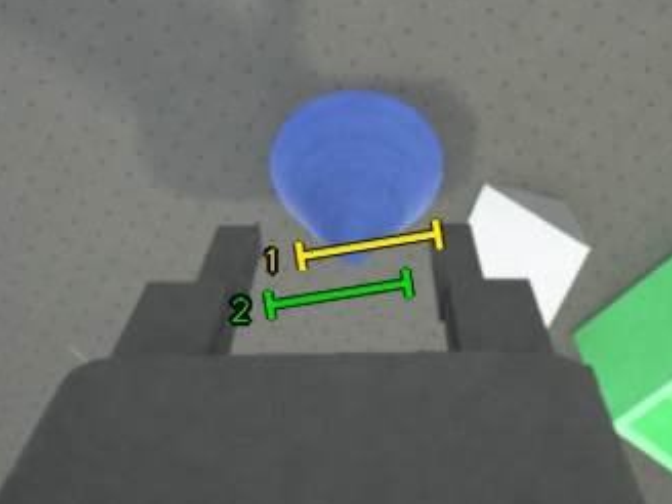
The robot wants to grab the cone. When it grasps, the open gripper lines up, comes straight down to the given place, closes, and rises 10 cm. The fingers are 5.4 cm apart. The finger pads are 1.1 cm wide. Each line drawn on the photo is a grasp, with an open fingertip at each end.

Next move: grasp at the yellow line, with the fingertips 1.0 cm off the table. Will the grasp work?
No.
